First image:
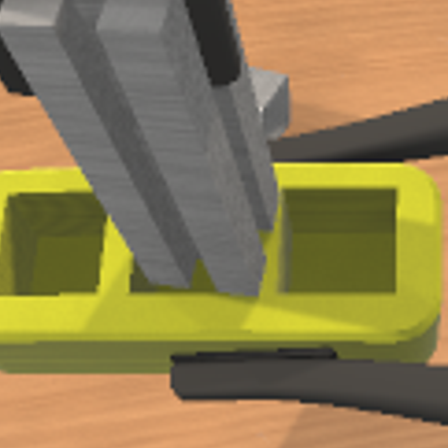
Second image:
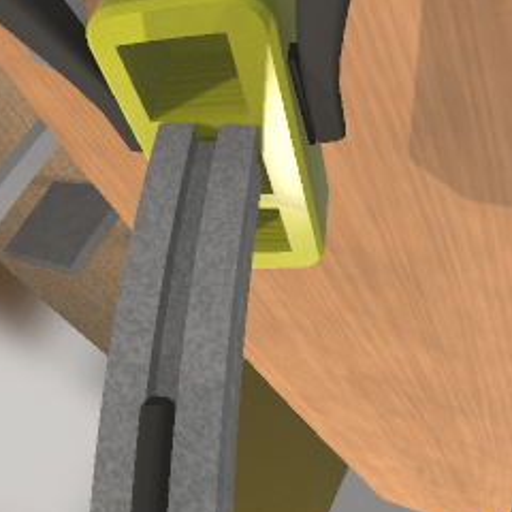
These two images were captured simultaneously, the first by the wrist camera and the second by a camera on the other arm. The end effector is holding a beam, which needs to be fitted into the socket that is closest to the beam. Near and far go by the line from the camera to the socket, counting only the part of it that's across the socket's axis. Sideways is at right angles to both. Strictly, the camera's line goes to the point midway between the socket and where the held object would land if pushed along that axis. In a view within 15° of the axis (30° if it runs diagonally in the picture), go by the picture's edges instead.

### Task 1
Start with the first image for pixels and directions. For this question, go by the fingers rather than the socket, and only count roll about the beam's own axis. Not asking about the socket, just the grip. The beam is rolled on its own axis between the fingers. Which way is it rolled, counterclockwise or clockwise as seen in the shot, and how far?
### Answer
Clockwise, 8.3°
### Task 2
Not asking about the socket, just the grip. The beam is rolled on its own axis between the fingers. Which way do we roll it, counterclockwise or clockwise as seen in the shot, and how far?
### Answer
Counterclockwise, 8.3°
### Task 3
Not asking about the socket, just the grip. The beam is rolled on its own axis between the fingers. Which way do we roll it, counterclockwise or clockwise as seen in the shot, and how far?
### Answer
Counterclockwise, 8.3°
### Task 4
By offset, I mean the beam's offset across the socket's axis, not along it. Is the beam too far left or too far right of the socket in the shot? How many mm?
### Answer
Right, 4 mm
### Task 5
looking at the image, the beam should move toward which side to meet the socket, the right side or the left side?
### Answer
the left side
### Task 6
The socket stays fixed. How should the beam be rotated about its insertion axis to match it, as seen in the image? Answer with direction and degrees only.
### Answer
counterclockwise 8.3 degrees
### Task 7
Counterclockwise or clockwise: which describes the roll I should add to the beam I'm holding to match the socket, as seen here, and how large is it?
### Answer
Counterclockwise, 8.3°.
